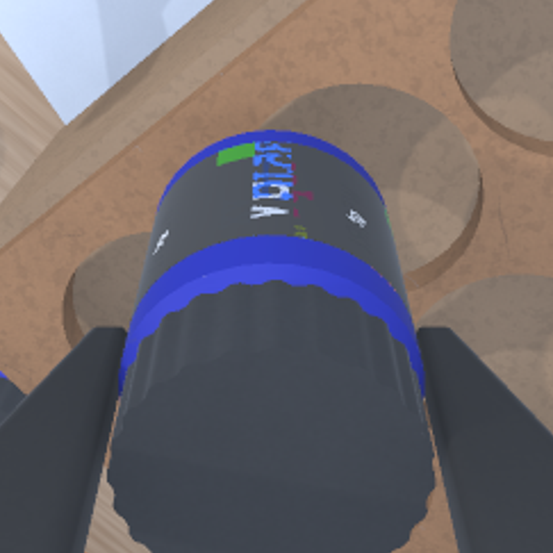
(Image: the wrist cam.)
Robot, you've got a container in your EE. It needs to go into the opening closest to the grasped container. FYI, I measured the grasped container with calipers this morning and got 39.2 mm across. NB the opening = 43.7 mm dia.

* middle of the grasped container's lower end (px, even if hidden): (271,229)
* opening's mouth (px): (358,197)
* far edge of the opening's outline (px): (342,298)
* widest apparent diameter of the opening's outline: 245 px
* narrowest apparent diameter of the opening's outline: 214 px
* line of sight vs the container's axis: 32°
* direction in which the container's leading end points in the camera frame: [0.00, -0.38, 0.93]
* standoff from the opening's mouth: 11 mm
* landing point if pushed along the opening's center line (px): (278,197)
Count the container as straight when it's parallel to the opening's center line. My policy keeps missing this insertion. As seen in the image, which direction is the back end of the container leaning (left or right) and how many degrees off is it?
Right, 7 degrees
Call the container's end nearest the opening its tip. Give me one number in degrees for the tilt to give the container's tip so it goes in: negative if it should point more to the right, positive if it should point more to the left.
-7°
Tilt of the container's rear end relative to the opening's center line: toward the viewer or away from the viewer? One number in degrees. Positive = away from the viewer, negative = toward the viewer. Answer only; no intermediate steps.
0
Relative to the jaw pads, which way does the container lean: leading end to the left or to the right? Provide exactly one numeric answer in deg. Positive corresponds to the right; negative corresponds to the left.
0
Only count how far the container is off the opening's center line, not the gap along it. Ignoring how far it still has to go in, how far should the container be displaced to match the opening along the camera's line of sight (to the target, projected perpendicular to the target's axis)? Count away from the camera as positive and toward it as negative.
-2 mm
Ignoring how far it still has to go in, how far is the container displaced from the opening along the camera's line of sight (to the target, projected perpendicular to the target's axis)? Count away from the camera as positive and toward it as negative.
+2 mm
